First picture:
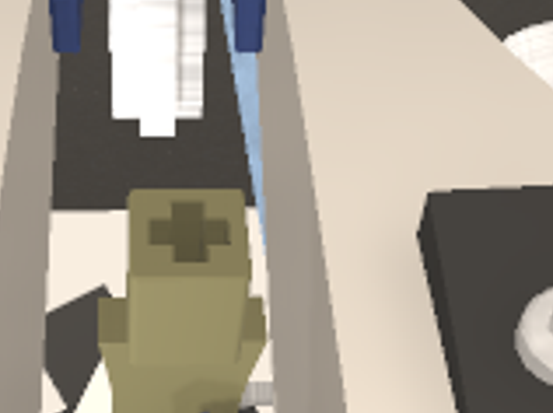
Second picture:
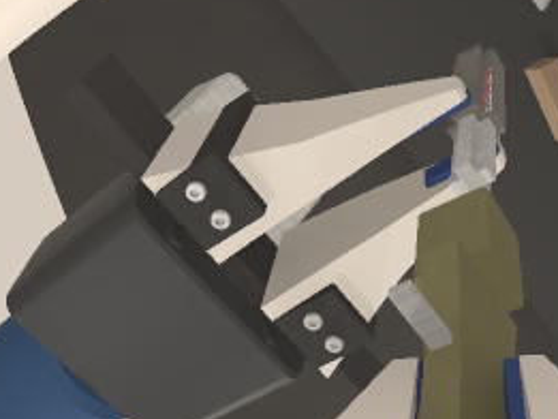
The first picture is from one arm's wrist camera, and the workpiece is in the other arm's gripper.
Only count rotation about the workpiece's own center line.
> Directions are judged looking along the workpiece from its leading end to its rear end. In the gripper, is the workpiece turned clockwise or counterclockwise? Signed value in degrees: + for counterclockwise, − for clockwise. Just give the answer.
-27
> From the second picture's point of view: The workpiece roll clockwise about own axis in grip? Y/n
no
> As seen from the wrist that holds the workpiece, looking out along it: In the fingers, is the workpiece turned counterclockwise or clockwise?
counterclockwise
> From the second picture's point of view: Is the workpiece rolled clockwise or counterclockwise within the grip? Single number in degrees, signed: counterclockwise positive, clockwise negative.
27
